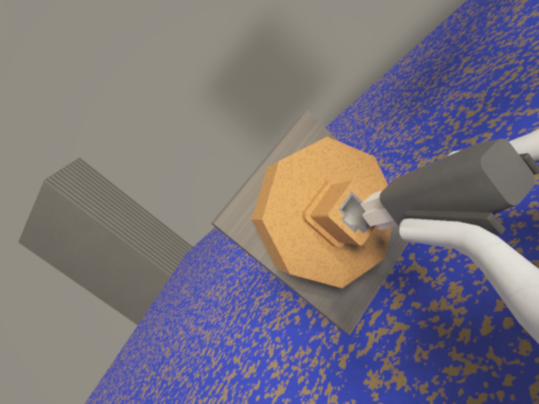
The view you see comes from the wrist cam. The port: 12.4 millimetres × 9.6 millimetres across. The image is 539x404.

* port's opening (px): [357, 212]
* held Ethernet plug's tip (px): [375, 211]
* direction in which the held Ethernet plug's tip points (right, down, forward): [-0.28, 0.20, 0.94]
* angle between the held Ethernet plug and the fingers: 12 degrees
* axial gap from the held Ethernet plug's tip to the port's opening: 8 mm
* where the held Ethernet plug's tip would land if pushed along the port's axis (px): [362, 212]
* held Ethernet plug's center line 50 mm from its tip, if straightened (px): [512, 207]

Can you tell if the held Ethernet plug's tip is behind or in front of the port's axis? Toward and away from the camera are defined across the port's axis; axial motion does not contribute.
behind

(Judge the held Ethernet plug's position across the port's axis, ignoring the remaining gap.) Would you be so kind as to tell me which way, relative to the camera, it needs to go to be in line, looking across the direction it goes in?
Toward the camera

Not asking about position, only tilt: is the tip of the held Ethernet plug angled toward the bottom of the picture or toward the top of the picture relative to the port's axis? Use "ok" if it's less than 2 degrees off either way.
down

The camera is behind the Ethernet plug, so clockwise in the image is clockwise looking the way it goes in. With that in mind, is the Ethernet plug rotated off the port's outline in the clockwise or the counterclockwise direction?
It's rotated off in the clockwise direction.

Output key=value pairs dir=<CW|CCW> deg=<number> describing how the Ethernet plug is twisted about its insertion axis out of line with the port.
dir=CW deg=14

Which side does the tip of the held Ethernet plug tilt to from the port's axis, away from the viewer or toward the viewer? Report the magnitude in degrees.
away, 2 degrees
